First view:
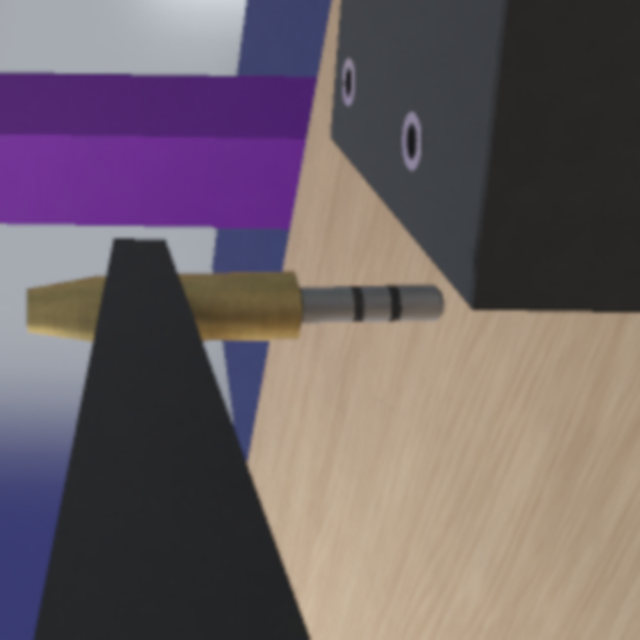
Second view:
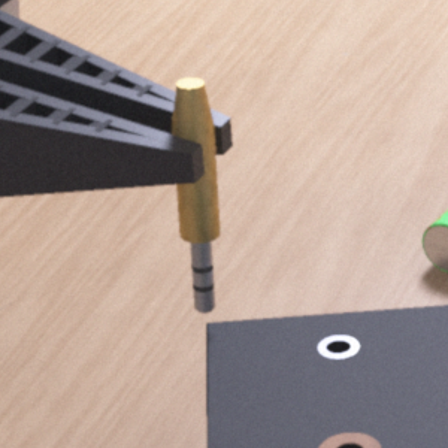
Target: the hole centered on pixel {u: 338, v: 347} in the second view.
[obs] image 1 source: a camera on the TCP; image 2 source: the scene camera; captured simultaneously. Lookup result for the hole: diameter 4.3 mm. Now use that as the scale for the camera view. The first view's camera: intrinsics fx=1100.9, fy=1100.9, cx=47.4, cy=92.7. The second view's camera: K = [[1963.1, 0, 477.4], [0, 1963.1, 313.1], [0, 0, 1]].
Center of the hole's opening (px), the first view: x=412, y=141
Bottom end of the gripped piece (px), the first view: x=440, y=302
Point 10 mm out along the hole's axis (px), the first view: x=324, y=139
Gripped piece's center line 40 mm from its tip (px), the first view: x=31, y=310
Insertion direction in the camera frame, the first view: [1.00, 0.02, -0.01]
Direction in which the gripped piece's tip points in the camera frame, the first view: [1.00, -0.03, -0.06]
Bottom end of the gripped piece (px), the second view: x=205, y=309
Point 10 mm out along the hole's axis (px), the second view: x=335, y=295
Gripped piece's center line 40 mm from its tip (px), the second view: x=190, y=85
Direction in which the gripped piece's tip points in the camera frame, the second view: [-0.01, 0.87, 0.49]
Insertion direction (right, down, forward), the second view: [0.01, 0.84, 0.53]
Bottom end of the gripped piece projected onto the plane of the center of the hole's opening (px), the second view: x=206, y=324
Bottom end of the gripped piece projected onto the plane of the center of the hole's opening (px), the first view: x=469, y=302

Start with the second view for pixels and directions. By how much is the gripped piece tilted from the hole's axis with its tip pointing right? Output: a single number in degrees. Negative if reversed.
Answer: -1.8

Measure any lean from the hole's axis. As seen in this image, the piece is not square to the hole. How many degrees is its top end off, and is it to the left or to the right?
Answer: 1.8 degrees, to the right

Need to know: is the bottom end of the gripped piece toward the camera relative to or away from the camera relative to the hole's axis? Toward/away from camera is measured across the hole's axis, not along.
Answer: Away

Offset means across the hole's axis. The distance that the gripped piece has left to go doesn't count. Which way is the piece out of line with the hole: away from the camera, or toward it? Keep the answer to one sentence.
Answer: It is out of line away from the camera.

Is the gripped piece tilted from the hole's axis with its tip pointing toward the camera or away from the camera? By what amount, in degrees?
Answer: Toward, 3.1°

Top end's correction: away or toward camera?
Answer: toward
